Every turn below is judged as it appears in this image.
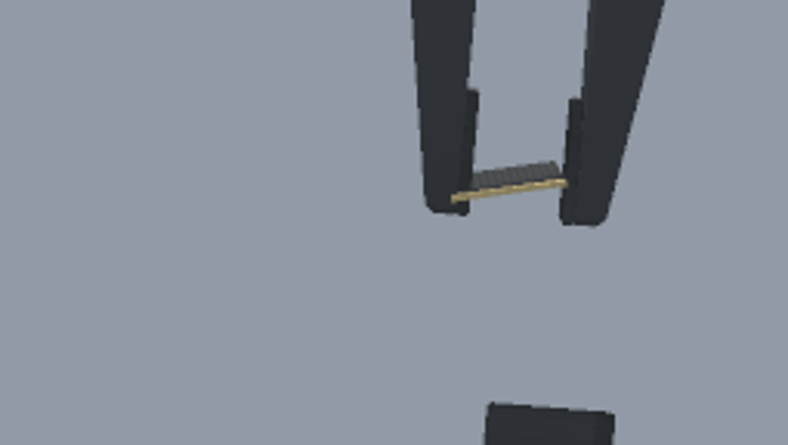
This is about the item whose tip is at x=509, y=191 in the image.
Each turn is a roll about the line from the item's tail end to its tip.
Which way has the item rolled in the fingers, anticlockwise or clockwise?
Anticlockwise
